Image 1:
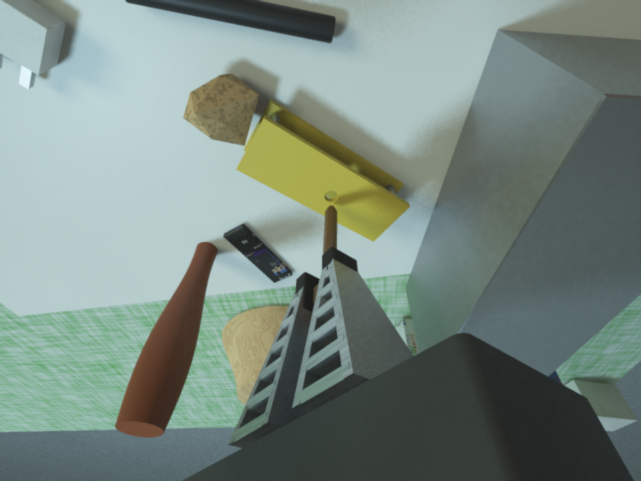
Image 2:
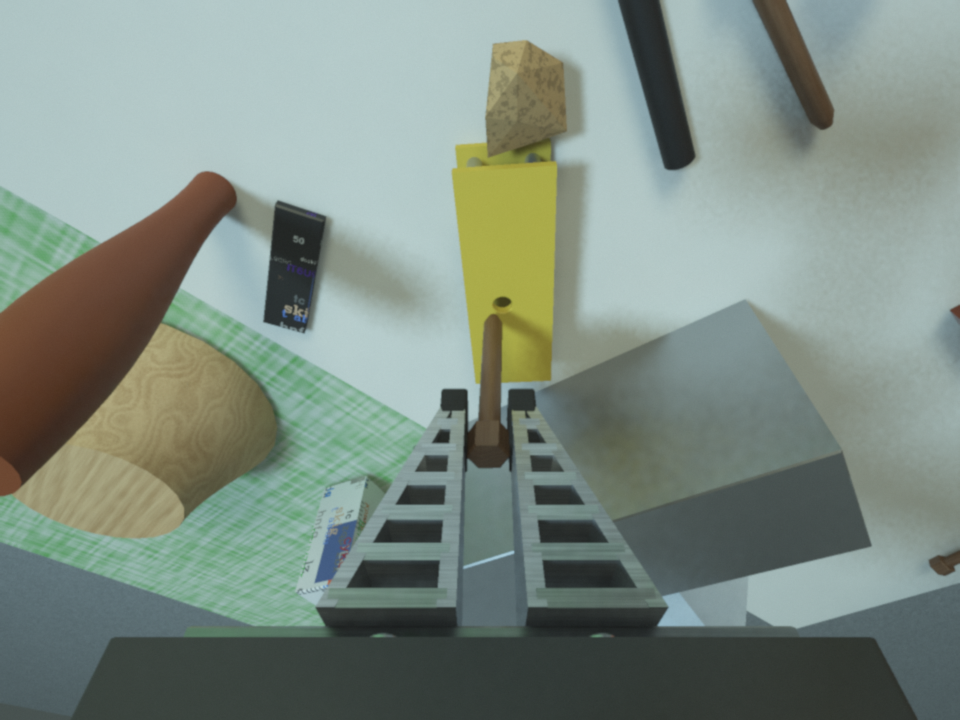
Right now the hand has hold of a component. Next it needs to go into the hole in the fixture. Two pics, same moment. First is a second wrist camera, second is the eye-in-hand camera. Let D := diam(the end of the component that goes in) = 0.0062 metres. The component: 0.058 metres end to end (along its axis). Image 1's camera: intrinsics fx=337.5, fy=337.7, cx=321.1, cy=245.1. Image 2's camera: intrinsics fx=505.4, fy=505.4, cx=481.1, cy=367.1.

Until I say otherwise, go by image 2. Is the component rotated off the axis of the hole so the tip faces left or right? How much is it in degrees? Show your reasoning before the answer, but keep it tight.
Tip at (493, 317)
50 mm back along its center line: (488, 431)
If it were straight, that would be at (494, 433)
The difference has a component of 5.0 px left
At about 3.84 px/mm, that's 5.0 / 3.84 = 1.3 mm
Its rear end leans asin(1.3 / 50) = 1° that way, so its tip points right
So: Right, 1 degree

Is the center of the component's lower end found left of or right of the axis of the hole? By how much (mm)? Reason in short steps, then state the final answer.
Tip at (493, 317), hole at (502, 305)
Gap along the axis ≈ 4.1 mm
Pushed straight in, it lands at (493, 310)
Its miss has a component of 9.5 px left
Scale that way ≈ 2.96 px/mm
Offset = 9.5 / 2.96 = 3.2 mm
So: Left, 3.2 mm

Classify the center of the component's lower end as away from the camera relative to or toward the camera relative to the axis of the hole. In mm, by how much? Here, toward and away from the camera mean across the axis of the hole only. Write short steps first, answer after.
Image 2: tip at (493, 317), hole at (502, 305)
Image 1: tip at (331, 208), hole at (331, 196)
Let g be the gap along the axis, d the offset away from image 2's camera, and s the offset to the right in image 2
s ≈ -3.2 mm
In image 2 it looks 4.1 mm out along the axis: 0.58 g + 0.81 d + 0.01 s = 4.1
In image 1 it looks -0.2 mm across the axis (right is positive): 0.8 d + 0.6 s = -0.2
Solving: g = 4.1 mm, d = 2.2 mm
So: Away, 2.2 mm

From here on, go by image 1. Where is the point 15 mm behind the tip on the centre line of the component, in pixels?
(330, 228)

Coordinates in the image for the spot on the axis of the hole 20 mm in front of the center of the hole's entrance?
(331, 222)

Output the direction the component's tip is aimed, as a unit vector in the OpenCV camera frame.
[0.04, -0.70, 0.72]

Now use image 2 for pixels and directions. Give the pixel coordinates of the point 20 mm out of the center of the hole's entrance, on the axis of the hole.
(503, 343)

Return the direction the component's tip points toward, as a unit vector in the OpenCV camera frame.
[0.04, -0.67, 0.74]

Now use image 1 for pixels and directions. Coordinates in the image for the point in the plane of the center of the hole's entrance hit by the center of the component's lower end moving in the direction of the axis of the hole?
(331, 203)

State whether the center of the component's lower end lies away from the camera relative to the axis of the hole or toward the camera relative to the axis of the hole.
Away

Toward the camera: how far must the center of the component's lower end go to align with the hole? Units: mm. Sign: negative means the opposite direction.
3.9
